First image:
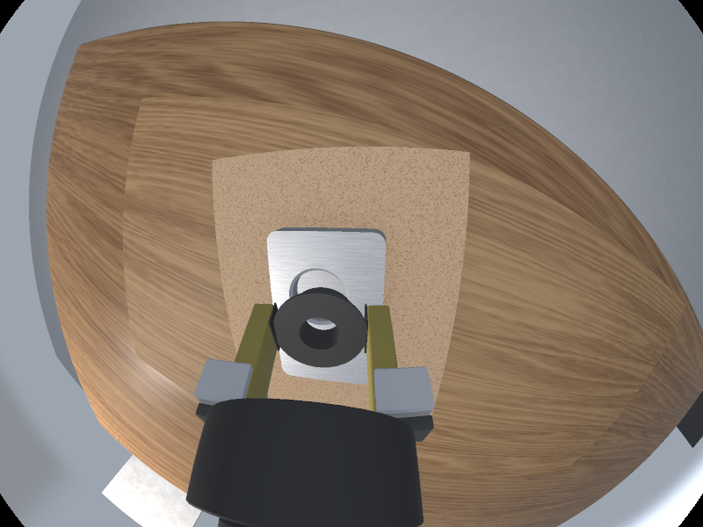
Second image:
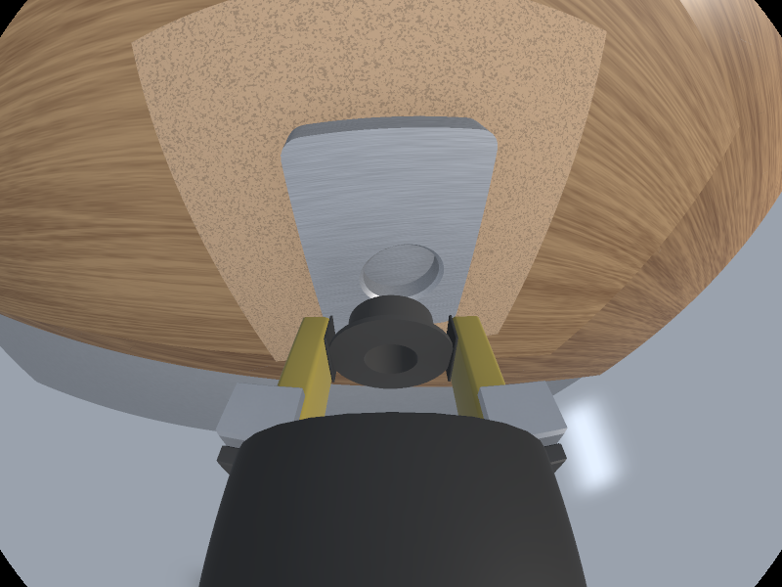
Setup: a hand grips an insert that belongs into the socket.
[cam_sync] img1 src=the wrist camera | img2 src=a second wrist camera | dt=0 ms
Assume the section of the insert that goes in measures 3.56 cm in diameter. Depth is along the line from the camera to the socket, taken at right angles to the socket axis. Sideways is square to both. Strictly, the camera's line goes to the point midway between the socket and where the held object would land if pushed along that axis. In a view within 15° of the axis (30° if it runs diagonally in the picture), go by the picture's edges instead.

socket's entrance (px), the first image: (318, 297)
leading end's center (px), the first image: (322, 315)
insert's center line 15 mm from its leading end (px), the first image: (319, 331)
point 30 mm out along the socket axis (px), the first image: (304, 319)
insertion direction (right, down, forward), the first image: [0.14, -0.28, 0.95]
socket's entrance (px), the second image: (402, 277)
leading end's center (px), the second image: (390, 325)
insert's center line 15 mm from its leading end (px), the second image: (391, 354)
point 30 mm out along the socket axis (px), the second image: (414, 329)
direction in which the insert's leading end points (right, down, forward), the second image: [0.00, -0.69, 0.72]
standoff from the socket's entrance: 25 mm
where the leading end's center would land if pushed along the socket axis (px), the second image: (383, 280)
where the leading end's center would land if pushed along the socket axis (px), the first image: (331, 297)
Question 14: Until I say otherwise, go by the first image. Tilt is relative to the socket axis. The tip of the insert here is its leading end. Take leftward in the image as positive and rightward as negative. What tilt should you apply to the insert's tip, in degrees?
-10°
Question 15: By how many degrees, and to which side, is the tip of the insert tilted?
10° to the left
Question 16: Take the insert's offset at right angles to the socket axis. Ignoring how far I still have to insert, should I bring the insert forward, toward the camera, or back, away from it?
I should bring it back.
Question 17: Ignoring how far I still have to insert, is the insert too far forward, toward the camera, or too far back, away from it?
It's too far forward.
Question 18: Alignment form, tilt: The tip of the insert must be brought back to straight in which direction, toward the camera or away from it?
The tip must be brought back 2° away from the camera.
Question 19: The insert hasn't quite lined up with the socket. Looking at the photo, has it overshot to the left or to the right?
It has overshot to the right.
